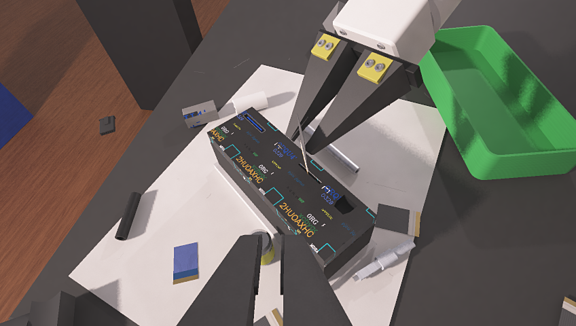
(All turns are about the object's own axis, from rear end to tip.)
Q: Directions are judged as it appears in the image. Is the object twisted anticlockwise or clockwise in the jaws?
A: clockwise
